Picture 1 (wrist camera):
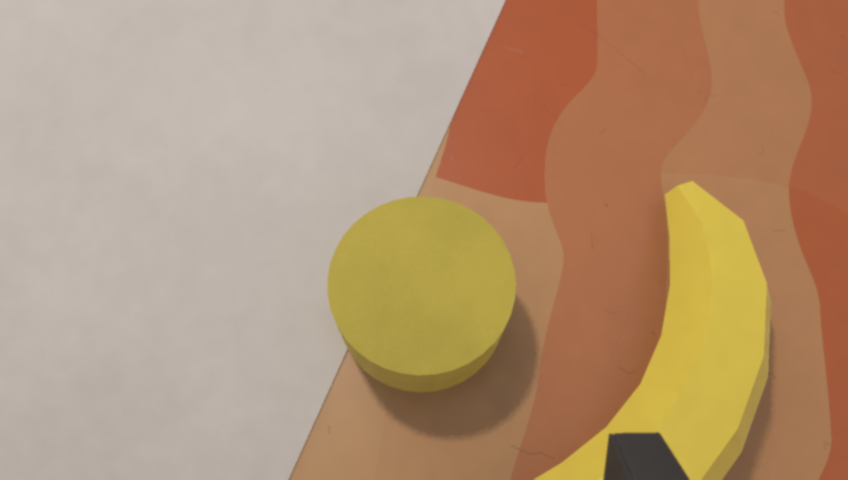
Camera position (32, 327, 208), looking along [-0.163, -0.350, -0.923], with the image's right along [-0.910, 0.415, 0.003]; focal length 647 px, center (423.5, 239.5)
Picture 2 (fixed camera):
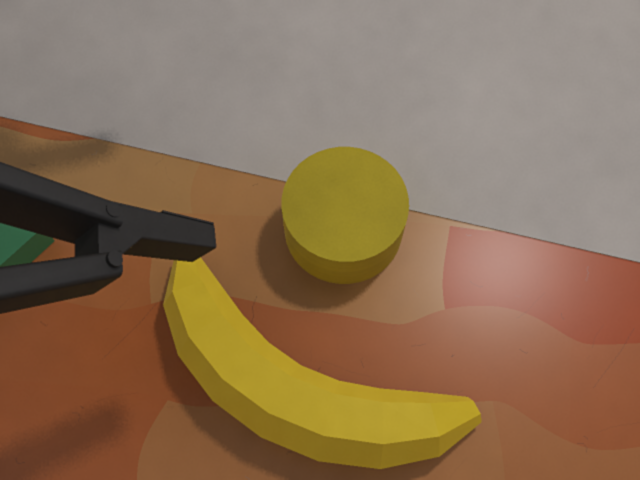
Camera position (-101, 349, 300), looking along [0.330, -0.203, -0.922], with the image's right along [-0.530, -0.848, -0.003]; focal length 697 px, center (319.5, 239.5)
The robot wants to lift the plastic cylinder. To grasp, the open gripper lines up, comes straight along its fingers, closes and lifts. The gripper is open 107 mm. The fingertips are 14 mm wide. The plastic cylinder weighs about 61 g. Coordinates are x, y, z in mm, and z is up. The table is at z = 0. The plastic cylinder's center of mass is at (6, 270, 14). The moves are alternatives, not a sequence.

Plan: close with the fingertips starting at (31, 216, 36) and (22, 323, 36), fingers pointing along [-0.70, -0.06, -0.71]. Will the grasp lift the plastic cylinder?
No

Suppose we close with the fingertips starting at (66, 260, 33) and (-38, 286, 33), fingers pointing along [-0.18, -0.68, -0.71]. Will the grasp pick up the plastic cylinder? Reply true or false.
false
